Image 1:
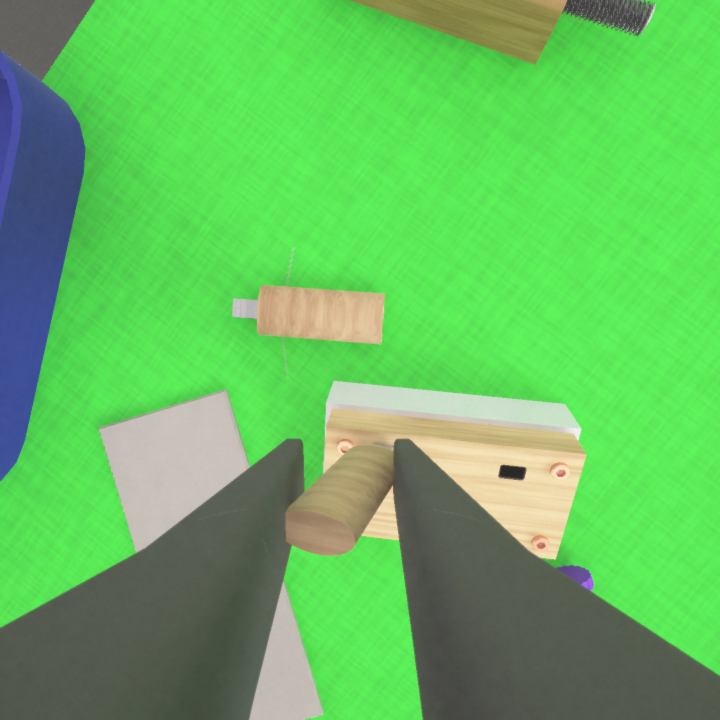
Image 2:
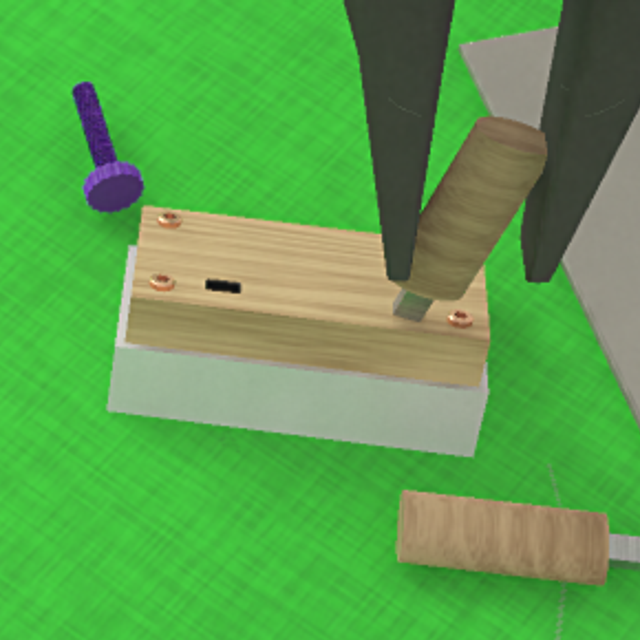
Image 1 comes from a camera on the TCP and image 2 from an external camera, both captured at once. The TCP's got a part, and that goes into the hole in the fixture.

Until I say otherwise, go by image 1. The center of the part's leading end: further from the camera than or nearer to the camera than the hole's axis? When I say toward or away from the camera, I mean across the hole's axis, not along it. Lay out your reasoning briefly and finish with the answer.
Image 1: tip at (383, 449), hole at (512, 472)
Image 2: tip at (406, 313), hole at (223, 286)
Let g be the gap along the axis, d the offset away from image 1's camera, and s the offset to the right in image 1
s ≈ -32.2 mm
In image 1 it looks -13.9 mm out along the axis: 0.59 g + 0.79 d + 0.16 s = -13.9
In image 2 it looks -0.2 mm out along the axis: 0.86 g + 0.49 d - 0.15 s = -0.2
Solving: g = 0.8 mm, d = -11.7 mm
So: nearer
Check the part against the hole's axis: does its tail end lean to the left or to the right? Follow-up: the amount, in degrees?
10° left
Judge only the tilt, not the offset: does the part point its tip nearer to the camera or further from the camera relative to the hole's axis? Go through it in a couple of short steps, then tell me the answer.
Tip at (383, 449)
30 mm back along its center line: (344, 496)
If it were straight, that would be at (376, 528)
The difference has a component of 30.5 px nearer to the camera
At about 4.03 px/mm, that's 30.5 / 4.03 = 7.6 mm
Its tail end leans asin(7.6 / 30) = 15° that way, so its tip points further from the camera
So: further
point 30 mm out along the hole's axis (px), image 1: (541, 558)
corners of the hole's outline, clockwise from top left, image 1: (501, 465), (525, 468), (523, 479), (498, 477)
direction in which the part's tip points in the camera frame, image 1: [0.32, -0.15, 0.93]
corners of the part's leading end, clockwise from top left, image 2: (392, 303), (419, 311), (420, 323), (392, 315)
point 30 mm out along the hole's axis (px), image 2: (246, 144)
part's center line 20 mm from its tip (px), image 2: (452, 238)
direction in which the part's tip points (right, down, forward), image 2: [-0.25, 0.60, 0.76]
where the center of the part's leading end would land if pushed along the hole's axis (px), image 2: (405, 318)
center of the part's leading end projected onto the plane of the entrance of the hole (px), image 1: (383, 446)
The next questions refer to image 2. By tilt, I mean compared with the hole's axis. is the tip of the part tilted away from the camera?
yes
